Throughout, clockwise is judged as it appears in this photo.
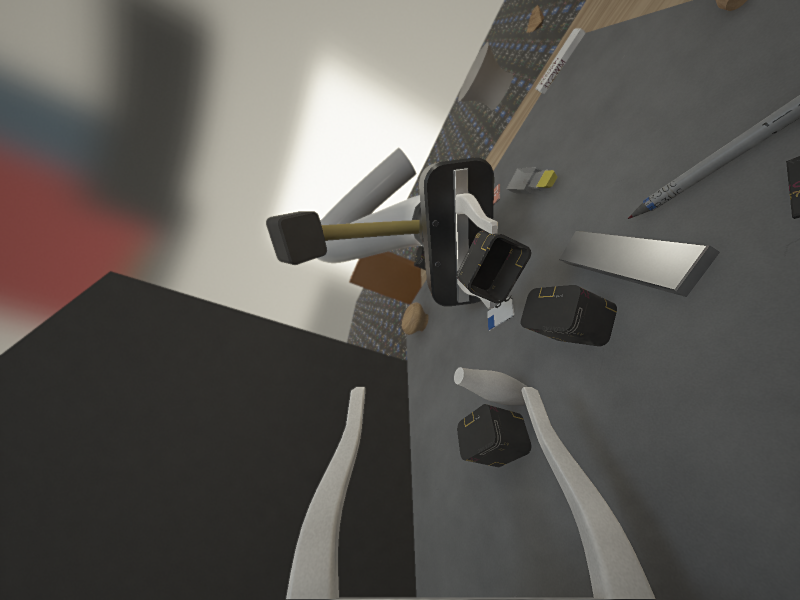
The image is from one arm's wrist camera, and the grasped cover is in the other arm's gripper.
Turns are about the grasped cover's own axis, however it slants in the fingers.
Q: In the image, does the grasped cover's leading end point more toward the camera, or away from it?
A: toward
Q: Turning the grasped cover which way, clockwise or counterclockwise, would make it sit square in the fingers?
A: counterclockwise
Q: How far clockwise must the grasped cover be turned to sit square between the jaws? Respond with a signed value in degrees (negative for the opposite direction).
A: -31
